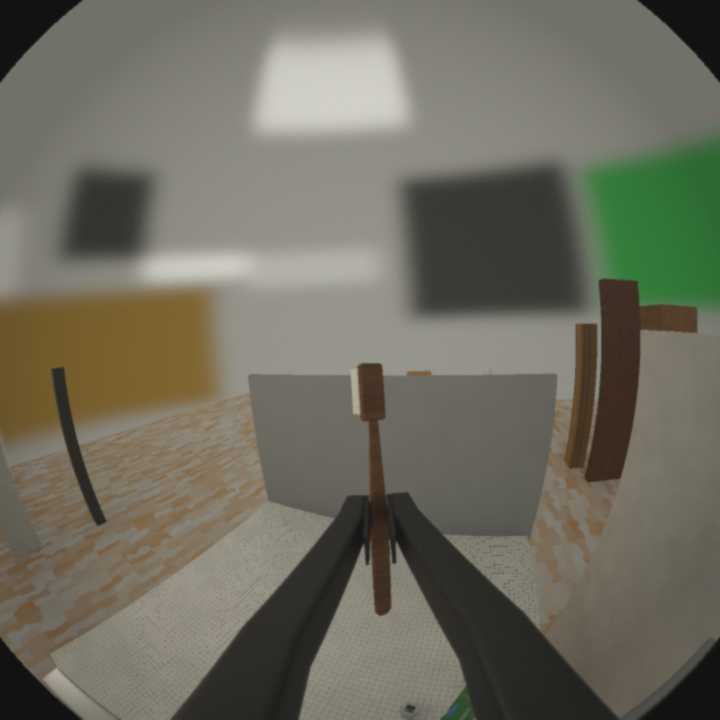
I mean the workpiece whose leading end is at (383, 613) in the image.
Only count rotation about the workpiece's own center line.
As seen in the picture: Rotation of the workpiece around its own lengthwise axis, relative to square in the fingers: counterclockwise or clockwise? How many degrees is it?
Counterclockwise, 30°
